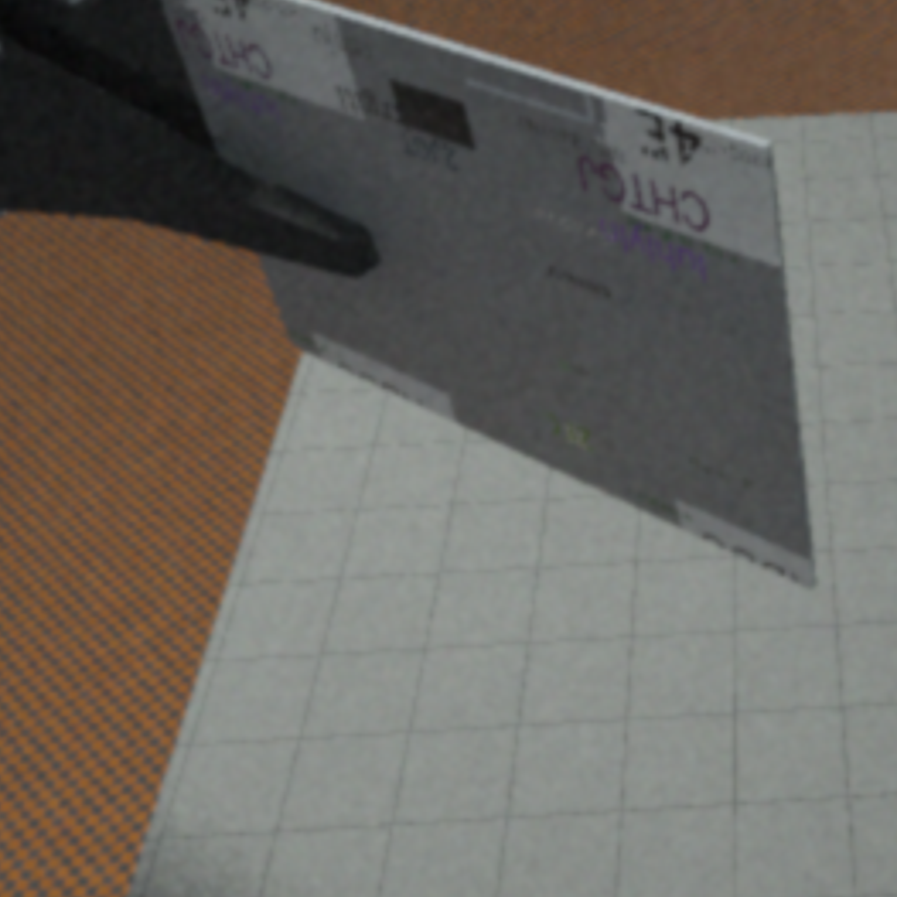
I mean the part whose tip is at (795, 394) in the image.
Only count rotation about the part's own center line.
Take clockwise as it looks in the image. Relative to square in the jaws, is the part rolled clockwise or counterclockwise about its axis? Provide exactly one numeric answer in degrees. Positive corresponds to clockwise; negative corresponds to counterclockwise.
+8
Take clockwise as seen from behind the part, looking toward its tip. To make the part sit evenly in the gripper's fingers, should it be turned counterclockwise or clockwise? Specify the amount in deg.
8° clockwise
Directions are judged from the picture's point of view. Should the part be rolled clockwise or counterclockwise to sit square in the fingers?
counterclockwise
